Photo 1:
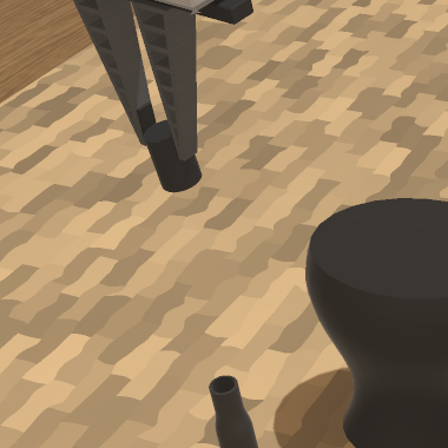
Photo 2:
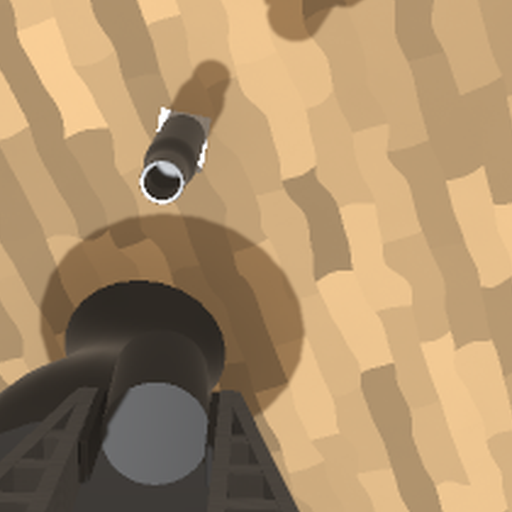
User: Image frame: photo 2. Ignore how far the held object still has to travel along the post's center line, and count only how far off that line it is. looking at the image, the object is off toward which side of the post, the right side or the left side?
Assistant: the right side
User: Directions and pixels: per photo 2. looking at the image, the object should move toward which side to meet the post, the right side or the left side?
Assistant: the left side
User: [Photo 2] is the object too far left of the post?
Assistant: no
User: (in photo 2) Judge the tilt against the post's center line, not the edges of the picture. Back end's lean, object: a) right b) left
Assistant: a
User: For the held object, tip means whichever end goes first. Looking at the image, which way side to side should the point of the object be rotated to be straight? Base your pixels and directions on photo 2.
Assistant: Right
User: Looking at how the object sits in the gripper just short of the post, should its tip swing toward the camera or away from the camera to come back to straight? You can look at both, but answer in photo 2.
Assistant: Its tip should swing 4° toward the camera.
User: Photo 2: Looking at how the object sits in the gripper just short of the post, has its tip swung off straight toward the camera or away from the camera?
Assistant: Its tip has swung 4° away from the camera.
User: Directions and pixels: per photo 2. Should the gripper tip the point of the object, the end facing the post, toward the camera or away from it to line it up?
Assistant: Toward the camera
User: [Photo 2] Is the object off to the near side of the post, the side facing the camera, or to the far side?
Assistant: far
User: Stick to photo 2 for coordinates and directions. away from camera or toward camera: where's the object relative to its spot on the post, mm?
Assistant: away from camera, 8 mm
